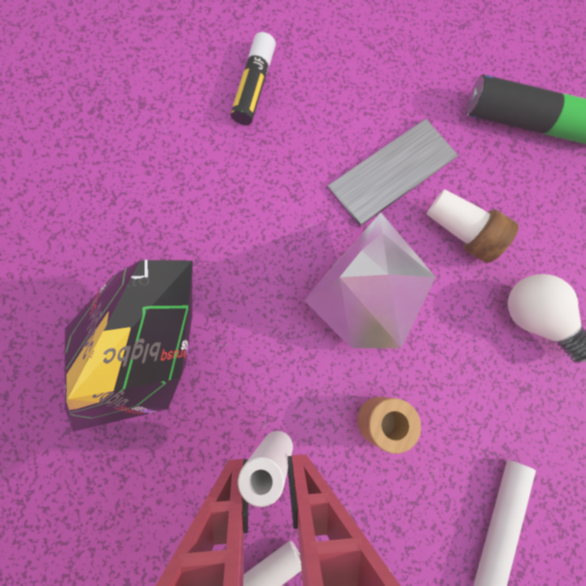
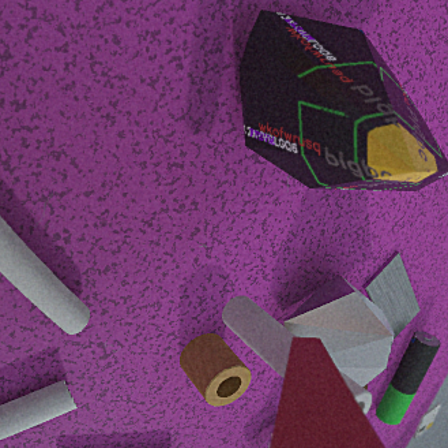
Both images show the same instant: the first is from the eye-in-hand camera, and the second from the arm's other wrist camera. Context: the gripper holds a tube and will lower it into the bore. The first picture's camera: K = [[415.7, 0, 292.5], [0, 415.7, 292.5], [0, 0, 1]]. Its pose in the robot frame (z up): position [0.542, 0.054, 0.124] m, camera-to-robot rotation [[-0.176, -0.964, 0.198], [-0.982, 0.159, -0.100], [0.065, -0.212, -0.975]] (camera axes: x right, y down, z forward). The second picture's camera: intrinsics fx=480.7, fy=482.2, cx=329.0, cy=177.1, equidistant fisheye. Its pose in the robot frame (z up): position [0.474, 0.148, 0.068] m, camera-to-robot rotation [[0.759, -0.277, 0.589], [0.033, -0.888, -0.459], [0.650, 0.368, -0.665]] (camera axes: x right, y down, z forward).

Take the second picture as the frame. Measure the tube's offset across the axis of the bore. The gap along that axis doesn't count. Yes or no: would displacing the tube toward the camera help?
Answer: No
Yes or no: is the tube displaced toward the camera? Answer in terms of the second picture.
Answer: Yes
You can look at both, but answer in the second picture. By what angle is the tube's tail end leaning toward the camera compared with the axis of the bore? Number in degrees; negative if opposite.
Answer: 5
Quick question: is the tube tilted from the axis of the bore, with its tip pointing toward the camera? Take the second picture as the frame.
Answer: No
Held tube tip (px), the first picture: (277, 446)
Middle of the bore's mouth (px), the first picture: (395, 425)
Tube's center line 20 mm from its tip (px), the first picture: (272, 458)
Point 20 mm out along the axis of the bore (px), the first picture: (414, 431)
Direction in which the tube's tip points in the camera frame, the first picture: [0.04, 0.20, 0.98]
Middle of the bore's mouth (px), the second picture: (229, 387)
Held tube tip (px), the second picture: (237, 311)
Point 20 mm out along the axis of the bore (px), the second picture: (261, 424)
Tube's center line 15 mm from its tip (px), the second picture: (267, 337)
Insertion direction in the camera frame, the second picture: [-0.65, -0.37, 0.66]
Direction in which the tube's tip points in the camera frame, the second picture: [-0.66, -0.27, 0.70]
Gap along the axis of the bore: 9.6 mm
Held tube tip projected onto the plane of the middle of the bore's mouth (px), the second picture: (220, 293)
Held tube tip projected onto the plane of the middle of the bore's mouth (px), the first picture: (276, 442)
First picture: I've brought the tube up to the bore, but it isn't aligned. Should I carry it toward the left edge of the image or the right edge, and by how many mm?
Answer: The right edge, 43.4 mm
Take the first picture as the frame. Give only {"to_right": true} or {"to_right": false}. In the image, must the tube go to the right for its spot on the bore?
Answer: {"to_right": true}
